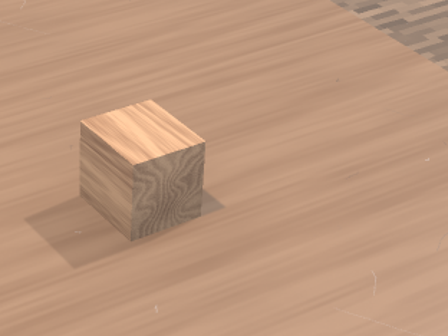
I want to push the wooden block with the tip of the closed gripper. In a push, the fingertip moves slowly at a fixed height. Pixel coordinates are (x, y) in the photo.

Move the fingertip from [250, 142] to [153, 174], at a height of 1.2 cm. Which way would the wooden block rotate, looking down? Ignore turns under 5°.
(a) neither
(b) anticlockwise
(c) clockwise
a
